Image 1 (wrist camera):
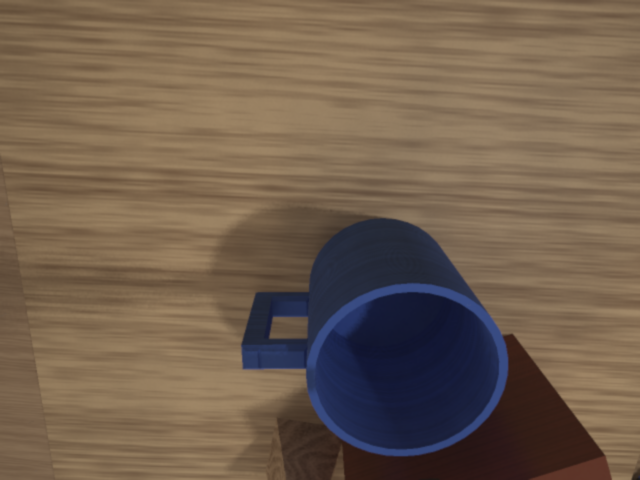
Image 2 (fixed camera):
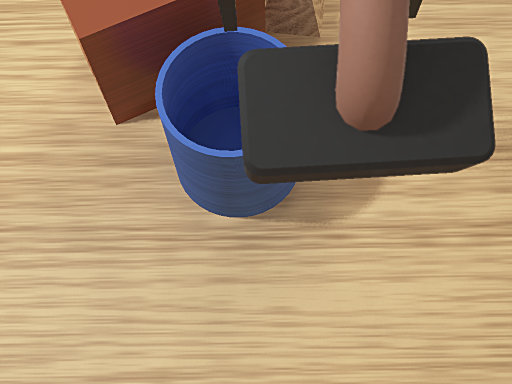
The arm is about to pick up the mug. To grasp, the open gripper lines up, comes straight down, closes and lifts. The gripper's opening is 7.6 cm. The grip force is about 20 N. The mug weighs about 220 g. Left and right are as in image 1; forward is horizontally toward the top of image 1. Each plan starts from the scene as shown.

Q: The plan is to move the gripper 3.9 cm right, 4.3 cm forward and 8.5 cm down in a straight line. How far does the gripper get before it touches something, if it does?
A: About 6.6 cm

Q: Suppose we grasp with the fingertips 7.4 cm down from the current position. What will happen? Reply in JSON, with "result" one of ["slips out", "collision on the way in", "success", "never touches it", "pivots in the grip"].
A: {"result": "success"}

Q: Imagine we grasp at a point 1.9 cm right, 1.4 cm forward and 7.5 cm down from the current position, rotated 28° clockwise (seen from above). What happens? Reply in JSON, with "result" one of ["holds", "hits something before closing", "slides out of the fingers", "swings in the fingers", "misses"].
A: {"result": "holds"}

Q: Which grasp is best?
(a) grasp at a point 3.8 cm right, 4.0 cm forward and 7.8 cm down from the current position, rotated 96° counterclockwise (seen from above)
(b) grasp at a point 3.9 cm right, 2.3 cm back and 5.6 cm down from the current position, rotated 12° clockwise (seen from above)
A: (a)

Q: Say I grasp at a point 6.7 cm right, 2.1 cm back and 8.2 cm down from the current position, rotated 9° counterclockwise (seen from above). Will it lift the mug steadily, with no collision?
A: No

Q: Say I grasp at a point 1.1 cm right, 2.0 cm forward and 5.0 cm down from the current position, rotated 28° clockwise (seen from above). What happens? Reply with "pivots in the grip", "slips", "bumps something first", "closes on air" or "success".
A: closes on air

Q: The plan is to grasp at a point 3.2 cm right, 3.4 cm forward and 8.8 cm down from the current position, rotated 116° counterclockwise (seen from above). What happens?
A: It's held firmly, and lifts cleanly.

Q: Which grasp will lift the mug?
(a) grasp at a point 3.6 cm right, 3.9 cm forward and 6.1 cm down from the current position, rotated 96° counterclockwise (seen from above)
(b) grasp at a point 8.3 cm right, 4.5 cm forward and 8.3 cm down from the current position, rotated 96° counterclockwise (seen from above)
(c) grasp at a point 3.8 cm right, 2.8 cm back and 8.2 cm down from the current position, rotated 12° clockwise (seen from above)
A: (a)

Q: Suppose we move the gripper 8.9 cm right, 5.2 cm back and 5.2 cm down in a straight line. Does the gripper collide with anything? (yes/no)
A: yes

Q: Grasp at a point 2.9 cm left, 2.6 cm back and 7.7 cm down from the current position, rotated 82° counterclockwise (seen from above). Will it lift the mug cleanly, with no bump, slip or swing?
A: No.

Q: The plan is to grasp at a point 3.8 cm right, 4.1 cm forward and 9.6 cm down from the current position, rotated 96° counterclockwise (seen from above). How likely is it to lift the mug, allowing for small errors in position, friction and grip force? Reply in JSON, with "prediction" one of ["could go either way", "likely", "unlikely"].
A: {"prediction": "likely"}
